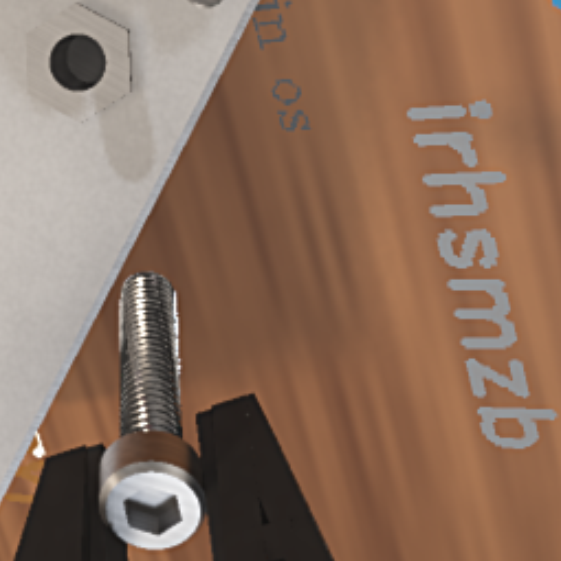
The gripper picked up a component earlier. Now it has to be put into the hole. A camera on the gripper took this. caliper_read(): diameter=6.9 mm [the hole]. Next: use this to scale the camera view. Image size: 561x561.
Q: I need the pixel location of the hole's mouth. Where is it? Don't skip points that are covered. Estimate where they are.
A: (77, 62)

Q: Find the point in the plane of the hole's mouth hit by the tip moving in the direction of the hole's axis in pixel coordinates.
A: (152, 274)

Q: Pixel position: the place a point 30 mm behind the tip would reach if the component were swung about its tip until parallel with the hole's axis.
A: (130, 369)

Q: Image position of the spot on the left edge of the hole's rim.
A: (49, 62)

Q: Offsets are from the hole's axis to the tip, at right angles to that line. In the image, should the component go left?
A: Yes

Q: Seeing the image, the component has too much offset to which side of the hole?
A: The right

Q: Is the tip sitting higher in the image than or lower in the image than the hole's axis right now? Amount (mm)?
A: Lower, 24.4 mm

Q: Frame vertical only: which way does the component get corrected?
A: Toward the top

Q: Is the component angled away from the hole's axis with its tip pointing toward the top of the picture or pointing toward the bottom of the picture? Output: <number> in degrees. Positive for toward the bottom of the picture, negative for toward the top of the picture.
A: -23

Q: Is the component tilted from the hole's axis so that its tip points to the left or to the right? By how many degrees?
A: Left, 3°

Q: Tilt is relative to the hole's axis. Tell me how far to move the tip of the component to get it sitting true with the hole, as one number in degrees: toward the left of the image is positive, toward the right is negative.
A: -3°

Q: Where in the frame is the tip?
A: (147, 293)

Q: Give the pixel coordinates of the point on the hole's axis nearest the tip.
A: (68, 66)

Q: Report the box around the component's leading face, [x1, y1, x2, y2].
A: [121, 270, 174, 316]

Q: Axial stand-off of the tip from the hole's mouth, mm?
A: Unclear when looking along the axis: roughly 0 to 16 mm. A look from the side would settle it.
